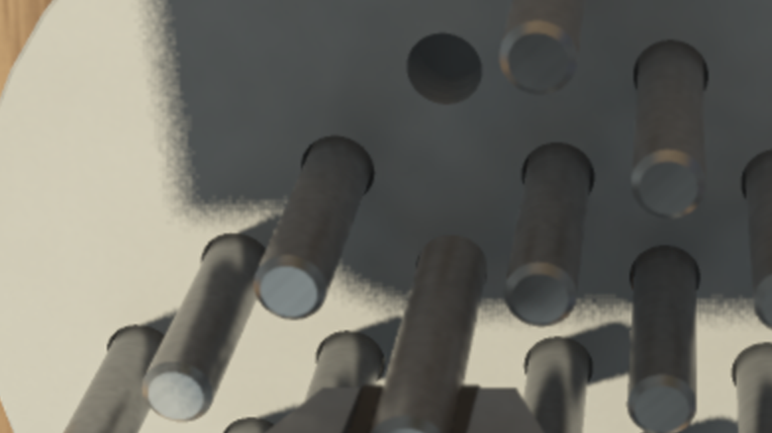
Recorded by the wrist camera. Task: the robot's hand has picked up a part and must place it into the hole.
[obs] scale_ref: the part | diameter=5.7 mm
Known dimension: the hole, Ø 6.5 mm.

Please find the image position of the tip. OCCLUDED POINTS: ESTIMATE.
(453, 262)

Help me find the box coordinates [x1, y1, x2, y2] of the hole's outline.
[406, 33, 482, 104]

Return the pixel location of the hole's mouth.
(444, 69)

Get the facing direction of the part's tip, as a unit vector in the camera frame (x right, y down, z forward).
[0.00, -0.50, 0.87]

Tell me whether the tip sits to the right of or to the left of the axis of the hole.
Right

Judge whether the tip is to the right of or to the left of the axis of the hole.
Right

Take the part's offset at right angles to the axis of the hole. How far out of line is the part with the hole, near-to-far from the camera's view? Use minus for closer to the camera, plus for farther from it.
+11 mm

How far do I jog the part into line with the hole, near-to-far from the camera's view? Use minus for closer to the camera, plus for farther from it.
-11 mm

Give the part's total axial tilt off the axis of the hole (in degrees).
0°
